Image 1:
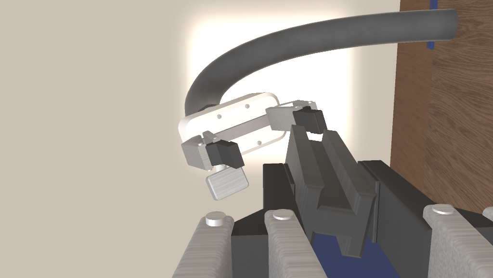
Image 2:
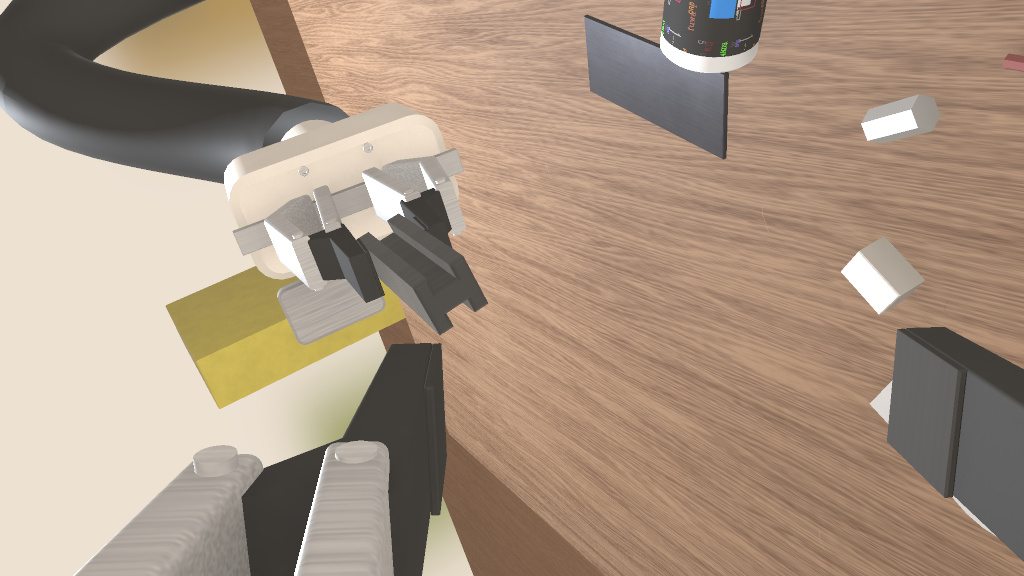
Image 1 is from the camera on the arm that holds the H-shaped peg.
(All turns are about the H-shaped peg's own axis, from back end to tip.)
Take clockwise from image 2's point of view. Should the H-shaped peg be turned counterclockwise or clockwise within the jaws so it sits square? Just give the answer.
clockwise
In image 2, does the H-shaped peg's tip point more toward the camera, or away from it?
toward
